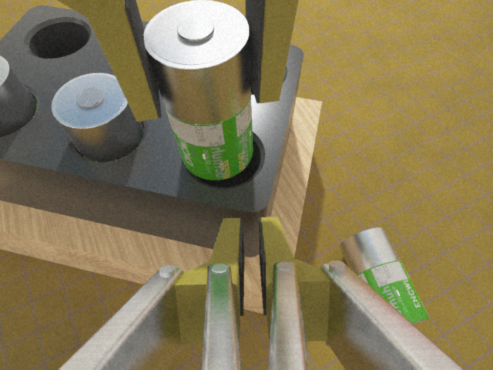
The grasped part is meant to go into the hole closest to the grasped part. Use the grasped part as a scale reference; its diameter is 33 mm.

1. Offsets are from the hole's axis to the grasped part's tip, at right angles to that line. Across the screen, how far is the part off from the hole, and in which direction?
3 mm to the left

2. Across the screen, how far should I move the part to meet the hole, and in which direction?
3 mm to the right

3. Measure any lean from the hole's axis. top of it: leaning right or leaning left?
left

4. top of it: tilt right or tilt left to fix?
right
